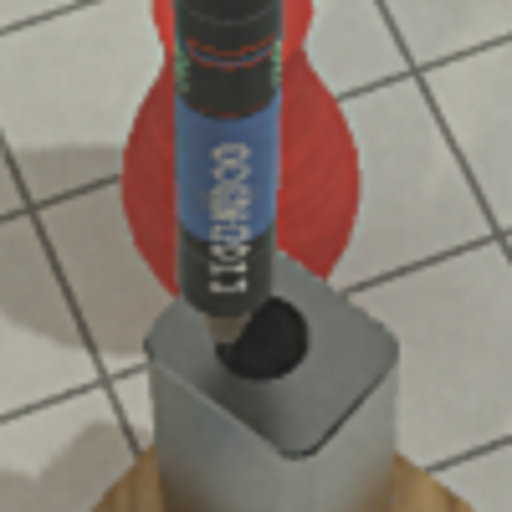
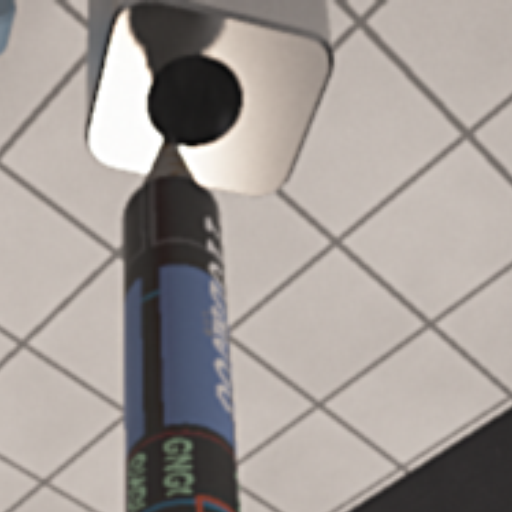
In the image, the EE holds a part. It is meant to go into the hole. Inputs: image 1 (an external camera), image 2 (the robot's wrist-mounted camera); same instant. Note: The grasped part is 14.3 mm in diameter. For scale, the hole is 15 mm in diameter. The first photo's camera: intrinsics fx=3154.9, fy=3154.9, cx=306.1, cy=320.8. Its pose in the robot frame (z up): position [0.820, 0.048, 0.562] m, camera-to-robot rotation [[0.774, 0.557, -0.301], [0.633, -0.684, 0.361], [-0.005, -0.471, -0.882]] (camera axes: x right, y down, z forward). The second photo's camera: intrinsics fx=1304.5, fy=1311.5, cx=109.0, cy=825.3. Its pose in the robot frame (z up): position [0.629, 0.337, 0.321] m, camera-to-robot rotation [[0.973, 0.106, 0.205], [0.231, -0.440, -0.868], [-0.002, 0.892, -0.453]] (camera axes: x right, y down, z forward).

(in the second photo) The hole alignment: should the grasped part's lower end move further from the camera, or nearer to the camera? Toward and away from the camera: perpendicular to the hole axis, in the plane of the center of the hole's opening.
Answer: nearer

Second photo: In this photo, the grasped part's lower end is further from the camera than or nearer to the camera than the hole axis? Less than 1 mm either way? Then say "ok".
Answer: further

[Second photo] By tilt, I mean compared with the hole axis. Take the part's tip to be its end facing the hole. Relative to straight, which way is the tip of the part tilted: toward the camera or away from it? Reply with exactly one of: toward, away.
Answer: away

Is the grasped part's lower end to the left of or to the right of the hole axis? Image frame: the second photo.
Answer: left

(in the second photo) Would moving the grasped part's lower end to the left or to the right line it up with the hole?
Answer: right

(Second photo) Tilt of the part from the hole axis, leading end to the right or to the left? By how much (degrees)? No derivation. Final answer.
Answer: left, 0.4 deg

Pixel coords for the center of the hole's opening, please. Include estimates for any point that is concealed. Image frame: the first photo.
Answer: [261, 337]

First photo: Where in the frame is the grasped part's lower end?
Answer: [225, 349]

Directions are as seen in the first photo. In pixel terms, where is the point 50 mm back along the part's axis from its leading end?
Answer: [226, 163]

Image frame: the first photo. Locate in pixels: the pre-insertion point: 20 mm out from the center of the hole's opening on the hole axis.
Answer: [259, 274]

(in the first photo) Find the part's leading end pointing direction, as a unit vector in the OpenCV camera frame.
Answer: [-0.03, 0.52, 0.85]

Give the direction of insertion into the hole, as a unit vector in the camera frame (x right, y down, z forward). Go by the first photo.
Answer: [0.00, 0.47, 0.88]

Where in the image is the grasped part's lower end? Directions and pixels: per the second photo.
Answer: [167, 137]

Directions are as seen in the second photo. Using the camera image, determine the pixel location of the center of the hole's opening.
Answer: [194, 102]

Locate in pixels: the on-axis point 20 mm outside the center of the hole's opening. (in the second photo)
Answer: [198, 192]

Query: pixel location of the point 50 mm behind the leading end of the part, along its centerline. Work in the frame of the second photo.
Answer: [176, 357]

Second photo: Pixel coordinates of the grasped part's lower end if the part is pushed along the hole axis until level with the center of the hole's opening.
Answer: [167, 132]

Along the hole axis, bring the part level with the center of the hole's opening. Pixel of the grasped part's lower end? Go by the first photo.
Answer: [225, 353]

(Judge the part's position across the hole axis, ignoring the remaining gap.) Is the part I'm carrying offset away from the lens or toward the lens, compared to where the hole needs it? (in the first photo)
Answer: It's offset toward the lens.

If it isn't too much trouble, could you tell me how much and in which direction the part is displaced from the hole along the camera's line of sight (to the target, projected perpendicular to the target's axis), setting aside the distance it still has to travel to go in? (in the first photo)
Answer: 2 mm toward the camera
